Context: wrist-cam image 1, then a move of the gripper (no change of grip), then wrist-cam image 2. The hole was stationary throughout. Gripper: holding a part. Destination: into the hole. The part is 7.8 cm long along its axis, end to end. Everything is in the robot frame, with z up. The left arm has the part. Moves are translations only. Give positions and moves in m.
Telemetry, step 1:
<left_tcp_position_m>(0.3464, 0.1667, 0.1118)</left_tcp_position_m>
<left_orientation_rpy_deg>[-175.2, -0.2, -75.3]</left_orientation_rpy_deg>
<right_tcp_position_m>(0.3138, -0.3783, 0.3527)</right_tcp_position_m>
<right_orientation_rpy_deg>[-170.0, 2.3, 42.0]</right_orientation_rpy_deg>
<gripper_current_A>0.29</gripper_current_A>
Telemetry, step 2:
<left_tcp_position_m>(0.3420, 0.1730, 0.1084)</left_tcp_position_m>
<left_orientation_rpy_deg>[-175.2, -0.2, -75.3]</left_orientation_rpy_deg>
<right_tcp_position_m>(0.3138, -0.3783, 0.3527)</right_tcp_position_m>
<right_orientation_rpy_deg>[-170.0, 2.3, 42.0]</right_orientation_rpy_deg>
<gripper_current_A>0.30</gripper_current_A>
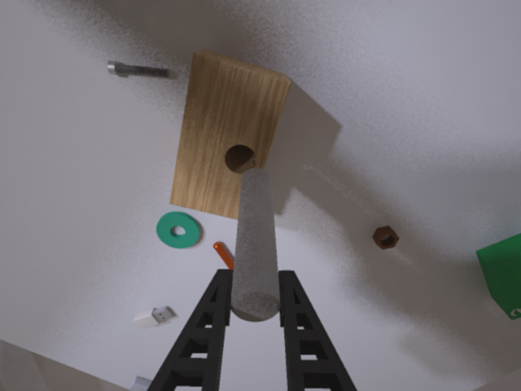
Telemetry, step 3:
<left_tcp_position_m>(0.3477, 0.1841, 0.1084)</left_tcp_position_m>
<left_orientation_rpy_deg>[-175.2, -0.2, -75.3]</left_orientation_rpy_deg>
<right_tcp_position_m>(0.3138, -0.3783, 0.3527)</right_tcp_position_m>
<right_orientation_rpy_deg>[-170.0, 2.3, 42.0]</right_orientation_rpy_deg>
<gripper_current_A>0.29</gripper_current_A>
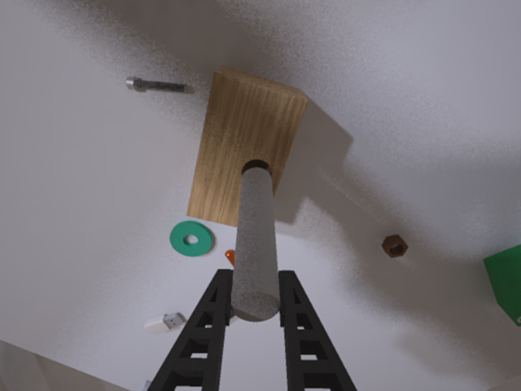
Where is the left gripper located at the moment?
(0.3477, 0.1841, 0.1084)
